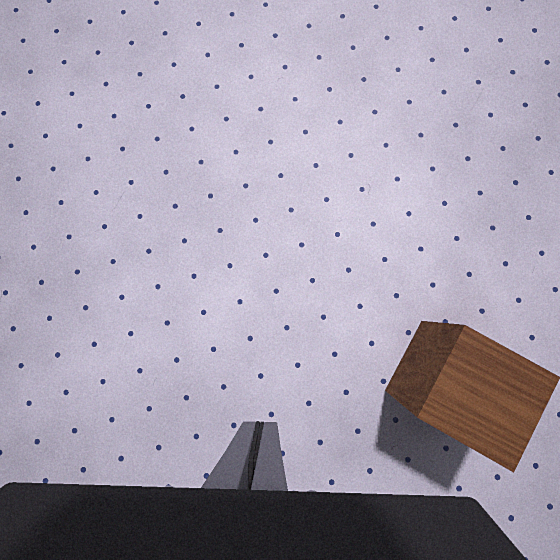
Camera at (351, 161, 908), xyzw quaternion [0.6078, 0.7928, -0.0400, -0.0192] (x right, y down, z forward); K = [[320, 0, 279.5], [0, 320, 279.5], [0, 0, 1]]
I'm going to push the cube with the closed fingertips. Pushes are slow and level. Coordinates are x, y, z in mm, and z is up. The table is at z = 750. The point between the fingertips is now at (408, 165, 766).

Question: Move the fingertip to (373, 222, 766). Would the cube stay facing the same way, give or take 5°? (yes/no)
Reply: yes
